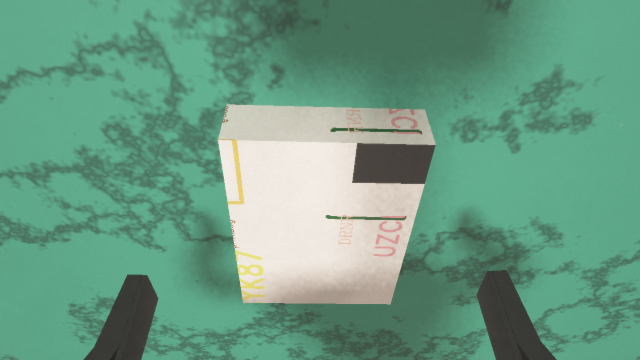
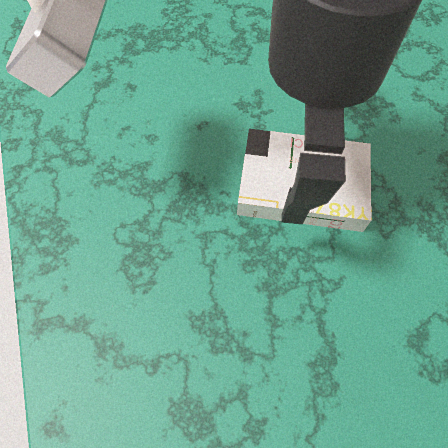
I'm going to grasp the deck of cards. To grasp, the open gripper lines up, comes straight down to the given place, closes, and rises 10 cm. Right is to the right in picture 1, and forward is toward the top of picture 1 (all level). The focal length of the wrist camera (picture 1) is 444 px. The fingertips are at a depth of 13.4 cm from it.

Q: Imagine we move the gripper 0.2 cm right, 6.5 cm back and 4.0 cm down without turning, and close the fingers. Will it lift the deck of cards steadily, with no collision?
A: No.

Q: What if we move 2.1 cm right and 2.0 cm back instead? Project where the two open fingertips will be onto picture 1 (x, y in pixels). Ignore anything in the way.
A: (231, 318) and (527, 314)

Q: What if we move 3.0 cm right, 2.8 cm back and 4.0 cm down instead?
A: (269, 239) and (510, 236)

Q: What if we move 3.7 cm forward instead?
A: (114, 203) and (518, 199)
